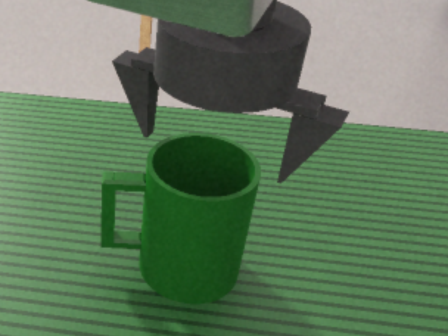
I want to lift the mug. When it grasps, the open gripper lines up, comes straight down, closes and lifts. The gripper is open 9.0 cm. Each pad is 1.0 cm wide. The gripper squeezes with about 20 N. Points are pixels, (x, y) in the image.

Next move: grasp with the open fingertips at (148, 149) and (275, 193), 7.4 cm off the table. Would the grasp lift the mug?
Yes.
